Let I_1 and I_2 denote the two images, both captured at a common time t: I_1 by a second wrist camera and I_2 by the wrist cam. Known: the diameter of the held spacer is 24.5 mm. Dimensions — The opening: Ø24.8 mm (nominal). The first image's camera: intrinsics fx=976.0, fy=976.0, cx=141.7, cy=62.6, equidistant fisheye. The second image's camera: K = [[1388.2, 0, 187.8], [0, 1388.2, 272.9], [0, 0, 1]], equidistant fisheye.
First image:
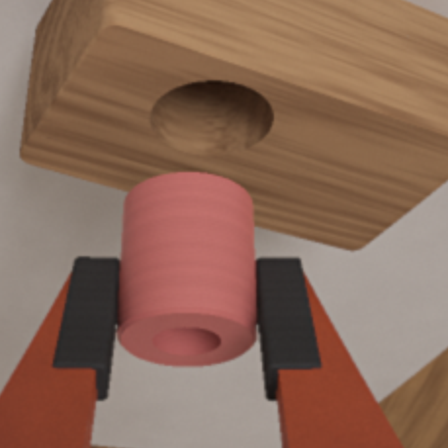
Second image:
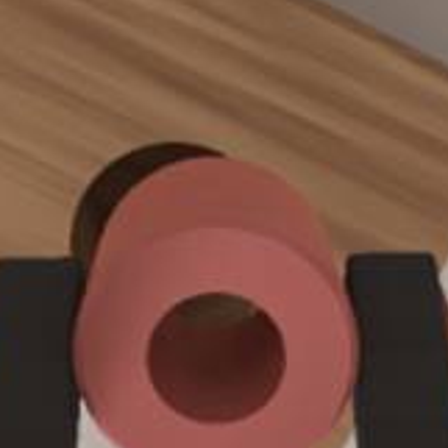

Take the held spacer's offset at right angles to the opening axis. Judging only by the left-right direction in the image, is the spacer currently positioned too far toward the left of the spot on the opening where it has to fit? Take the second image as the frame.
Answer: No
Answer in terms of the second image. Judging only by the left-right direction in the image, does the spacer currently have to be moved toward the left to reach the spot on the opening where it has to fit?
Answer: Yes
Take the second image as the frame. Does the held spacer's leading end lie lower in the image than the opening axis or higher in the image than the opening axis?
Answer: higher
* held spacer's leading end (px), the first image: [188, 208]
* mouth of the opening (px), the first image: [211, 119]
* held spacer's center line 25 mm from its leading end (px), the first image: [187, 328]
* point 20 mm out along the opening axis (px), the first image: [213, 205]
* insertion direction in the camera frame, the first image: [0.03, -0.76, 0.65]
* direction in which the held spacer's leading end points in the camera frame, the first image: [0.03, -0.76, 0.65]
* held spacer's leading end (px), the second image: [214, 272]
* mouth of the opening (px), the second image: [174, 245]
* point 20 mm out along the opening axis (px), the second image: [169, 292]
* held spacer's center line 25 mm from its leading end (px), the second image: [216, 349]
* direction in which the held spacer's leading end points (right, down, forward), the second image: [0.01, -0.27, 0.96]
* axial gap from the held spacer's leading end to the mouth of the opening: 19.6 mm
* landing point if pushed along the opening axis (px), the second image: [213, 228]
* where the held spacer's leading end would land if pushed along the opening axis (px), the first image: [188, 125]
